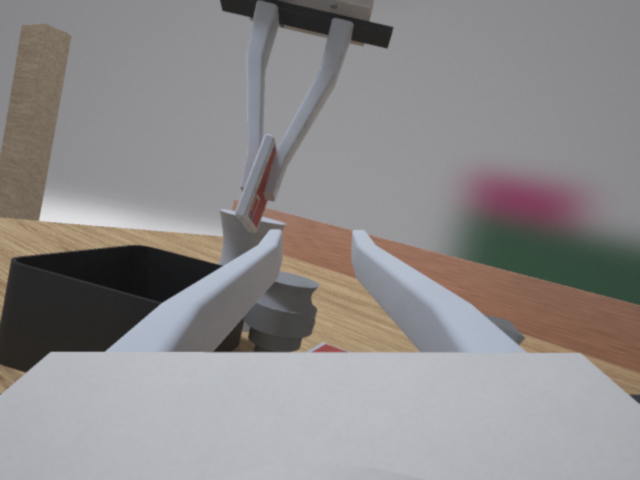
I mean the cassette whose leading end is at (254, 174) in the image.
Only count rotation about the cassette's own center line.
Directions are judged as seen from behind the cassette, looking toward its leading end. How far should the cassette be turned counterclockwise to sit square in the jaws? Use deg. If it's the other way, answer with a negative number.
-6
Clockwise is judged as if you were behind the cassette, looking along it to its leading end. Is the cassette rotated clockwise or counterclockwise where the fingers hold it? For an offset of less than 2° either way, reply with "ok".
Counterclockwise
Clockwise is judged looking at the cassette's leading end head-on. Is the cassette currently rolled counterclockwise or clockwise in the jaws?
Clockwise
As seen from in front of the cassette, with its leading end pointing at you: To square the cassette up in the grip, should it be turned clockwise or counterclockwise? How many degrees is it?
6° counterclockwise
